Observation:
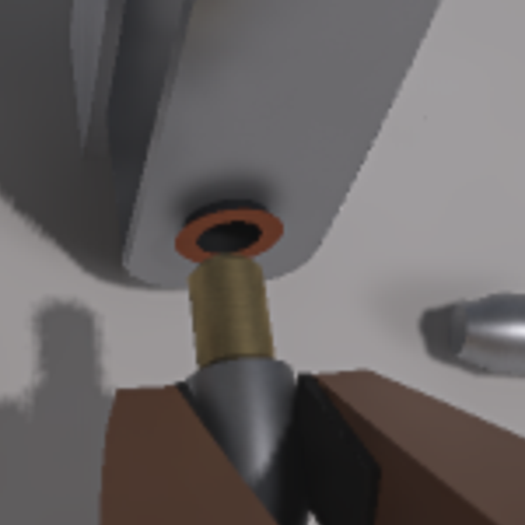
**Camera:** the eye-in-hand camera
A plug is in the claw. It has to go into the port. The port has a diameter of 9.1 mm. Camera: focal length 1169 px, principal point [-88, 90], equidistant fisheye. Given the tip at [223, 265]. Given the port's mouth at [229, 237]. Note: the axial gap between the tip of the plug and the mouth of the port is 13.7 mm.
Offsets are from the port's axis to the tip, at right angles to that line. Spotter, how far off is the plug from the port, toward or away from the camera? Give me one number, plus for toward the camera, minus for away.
+19.2 mm
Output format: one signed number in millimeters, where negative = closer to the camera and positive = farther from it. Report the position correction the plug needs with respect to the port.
19.2
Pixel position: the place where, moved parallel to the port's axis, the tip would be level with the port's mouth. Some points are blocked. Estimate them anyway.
[207, 165]
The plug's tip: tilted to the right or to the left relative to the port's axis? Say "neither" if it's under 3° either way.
neither
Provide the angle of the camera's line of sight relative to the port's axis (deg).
62°
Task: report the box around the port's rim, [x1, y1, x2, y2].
[196, 220, 261, 253]
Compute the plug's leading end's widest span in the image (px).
52 px
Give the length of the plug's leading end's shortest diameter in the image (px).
22 px
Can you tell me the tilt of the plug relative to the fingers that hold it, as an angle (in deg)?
46°
